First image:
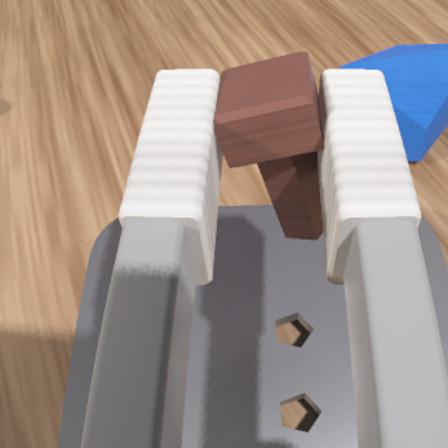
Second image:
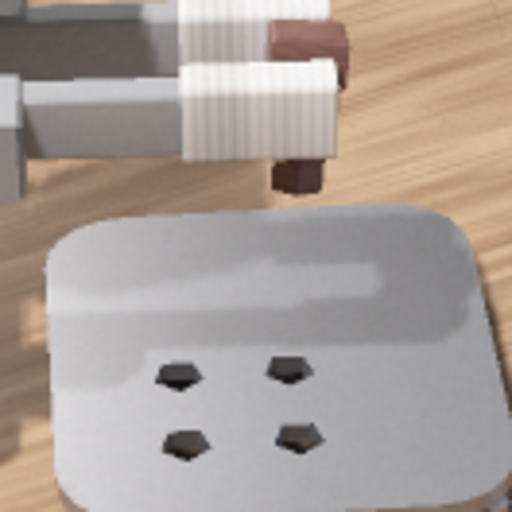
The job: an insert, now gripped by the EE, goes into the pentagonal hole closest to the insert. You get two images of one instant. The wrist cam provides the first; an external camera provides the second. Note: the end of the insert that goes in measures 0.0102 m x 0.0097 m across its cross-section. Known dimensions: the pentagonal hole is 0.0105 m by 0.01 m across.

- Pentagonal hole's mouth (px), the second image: [289, 369]
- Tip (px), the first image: [307, 221]
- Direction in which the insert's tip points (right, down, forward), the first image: [0.27, 0.77, 0.58]

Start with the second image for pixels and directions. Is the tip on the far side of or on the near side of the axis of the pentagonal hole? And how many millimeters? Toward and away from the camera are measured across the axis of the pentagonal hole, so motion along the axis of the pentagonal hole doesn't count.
Near side, 1.0 mm

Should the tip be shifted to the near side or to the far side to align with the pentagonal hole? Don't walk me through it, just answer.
Far side

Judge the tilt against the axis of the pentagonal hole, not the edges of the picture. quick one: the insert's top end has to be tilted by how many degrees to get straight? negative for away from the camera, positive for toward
+16°
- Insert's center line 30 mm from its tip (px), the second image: [308, 40]
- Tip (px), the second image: [295, 188]
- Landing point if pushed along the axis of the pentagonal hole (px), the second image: [296, 372]
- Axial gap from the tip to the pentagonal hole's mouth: 45.8 mm
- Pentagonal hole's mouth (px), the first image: [293, 330]
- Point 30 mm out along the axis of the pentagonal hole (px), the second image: [288, 250]
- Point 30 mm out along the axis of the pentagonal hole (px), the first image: [298, 271]
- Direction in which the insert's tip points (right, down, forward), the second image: [-0.06, 0.90, 0.43]
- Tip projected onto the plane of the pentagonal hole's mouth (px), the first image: [297, 325]
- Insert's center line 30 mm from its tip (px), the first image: [264, 93]

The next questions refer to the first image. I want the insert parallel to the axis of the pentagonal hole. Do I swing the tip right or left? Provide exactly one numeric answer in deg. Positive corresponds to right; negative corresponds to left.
-16

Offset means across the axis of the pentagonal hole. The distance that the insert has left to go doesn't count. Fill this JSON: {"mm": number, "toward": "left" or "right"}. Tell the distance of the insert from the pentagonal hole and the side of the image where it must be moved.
{"mm": 0.9, "toward": "left"}

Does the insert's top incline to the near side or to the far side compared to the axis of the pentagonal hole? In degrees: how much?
Far side, 4 deg

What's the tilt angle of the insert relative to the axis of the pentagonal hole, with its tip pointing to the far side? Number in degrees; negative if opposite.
-4
